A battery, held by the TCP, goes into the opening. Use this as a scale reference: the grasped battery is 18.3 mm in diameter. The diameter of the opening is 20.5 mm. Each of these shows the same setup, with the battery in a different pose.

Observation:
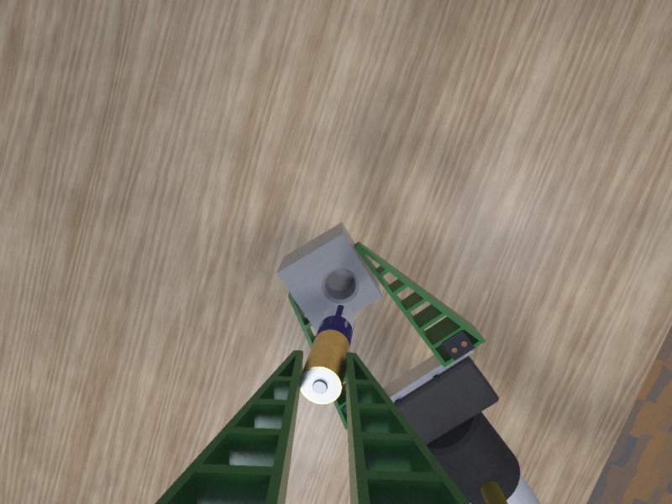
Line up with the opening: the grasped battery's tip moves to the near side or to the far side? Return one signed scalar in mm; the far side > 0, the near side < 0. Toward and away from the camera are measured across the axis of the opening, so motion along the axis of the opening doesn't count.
-9.3
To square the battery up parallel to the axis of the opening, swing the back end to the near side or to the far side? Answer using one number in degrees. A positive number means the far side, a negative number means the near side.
-1
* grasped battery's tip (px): (339, 319)
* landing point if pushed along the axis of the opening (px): (338, 299)

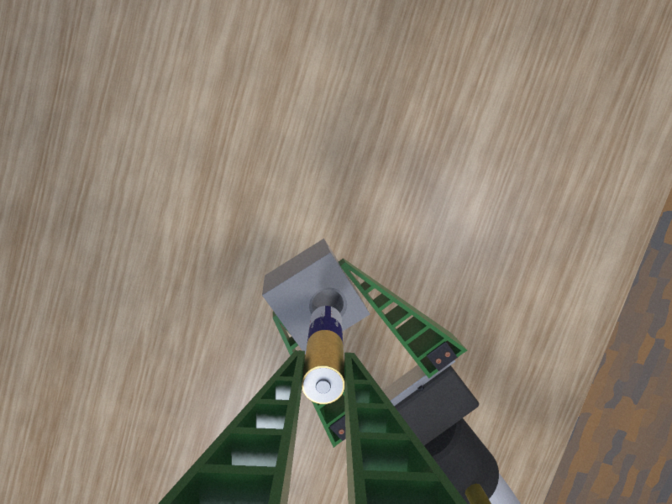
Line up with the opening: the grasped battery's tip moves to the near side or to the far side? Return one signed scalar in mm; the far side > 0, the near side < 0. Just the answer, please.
1.5
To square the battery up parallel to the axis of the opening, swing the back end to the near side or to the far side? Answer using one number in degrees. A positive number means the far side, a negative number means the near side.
2
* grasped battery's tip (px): (326, 320)
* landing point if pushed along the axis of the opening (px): (322, 305)

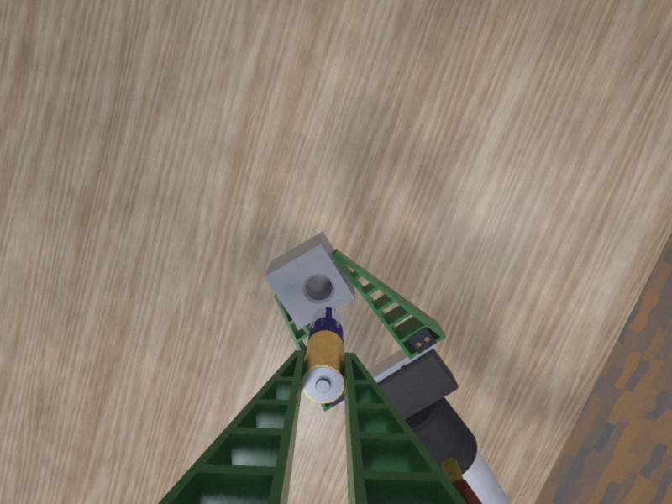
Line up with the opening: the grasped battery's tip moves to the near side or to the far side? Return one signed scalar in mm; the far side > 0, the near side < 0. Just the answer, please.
6.9
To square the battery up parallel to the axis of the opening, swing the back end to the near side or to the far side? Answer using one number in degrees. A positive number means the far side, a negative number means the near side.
3
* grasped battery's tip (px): (327, 321)
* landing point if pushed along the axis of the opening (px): (328, 281)
